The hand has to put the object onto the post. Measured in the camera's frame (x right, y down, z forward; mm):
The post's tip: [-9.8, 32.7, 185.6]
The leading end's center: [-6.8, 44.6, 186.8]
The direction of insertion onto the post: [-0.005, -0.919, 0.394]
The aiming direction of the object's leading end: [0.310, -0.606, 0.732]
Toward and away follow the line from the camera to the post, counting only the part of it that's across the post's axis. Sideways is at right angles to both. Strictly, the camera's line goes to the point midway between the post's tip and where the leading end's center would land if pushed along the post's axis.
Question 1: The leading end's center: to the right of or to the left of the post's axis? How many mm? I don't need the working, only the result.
Right, 3.1 mm

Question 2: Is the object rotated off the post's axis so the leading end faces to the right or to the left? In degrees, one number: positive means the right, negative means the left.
19

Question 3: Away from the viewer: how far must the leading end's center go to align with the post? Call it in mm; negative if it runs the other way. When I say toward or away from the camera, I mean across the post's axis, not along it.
-5.7

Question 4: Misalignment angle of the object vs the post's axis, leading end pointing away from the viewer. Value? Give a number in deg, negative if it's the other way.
26
